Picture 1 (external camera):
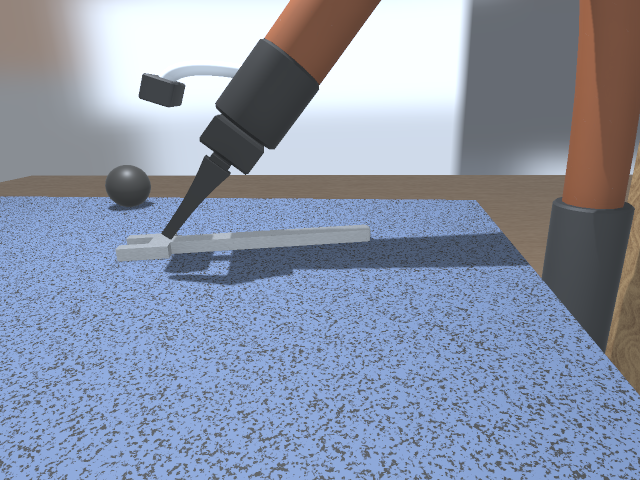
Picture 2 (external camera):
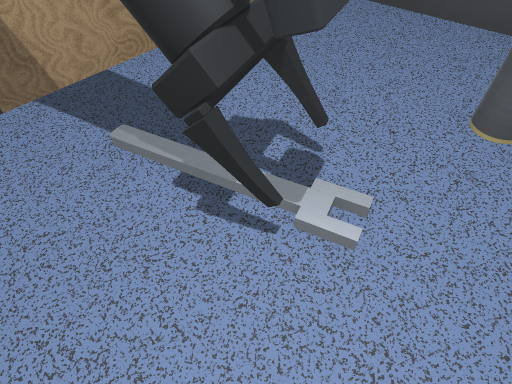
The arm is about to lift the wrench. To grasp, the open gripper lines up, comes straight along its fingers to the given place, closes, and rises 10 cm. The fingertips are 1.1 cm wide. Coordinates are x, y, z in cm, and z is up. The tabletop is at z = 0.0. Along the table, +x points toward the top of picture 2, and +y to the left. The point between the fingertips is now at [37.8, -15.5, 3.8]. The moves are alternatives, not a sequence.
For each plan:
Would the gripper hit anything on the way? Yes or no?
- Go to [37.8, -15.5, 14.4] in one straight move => No
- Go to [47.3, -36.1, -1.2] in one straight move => Yes
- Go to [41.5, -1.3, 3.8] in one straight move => No
